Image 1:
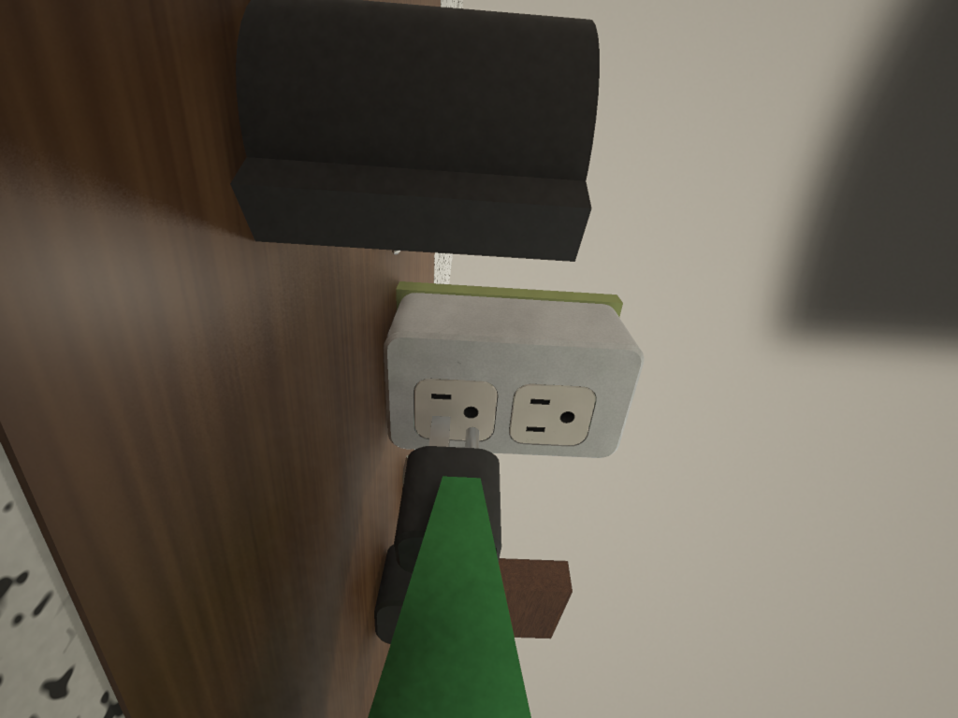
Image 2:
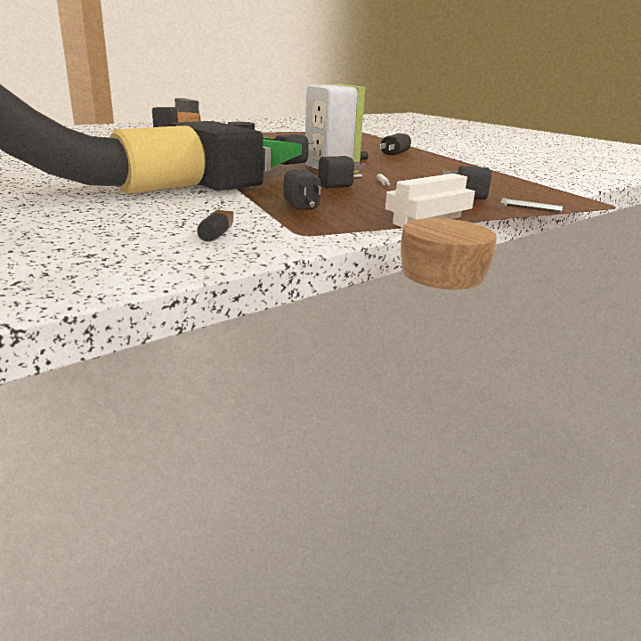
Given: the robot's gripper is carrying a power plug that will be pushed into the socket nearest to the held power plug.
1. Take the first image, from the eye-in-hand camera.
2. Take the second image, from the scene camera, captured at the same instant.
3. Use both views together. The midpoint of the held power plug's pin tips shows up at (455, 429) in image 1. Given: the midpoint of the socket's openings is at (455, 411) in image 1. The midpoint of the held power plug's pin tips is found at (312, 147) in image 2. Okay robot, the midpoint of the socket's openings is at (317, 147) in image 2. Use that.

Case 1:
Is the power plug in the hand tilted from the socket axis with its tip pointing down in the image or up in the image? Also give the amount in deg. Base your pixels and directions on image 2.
Up, 2.1°

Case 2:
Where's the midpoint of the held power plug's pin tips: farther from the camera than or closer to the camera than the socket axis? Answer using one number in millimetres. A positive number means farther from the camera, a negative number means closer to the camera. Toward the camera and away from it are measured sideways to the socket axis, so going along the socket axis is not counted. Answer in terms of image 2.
-2

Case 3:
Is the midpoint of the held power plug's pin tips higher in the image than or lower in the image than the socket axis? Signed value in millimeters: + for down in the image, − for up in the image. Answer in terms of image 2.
0

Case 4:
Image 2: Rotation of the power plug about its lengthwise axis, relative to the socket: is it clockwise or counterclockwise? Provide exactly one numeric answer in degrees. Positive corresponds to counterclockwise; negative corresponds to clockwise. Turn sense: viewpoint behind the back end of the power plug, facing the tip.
0.0

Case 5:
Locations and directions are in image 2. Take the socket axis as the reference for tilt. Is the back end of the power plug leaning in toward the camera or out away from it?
toward

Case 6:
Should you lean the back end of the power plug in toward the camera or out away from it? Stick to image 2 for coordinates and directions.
away
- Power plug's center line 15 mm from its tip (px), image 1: (453, 465)
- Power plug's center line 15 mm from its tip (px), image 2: (302, 148)
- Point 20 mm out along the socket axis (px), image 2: (301, 148)
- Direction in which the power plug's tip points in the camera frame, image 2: [0.75, -0.26, 0.61]
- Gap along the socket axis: 7 mm
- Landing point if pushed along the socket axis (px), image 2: (318, 147)
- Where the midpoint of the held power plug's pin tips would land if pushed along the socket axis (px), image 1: (456, 416)

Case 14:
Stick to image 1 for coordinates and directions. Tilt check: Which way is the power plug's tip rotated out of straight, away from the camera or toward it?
The tip is rotated 11.3° toward the camera.
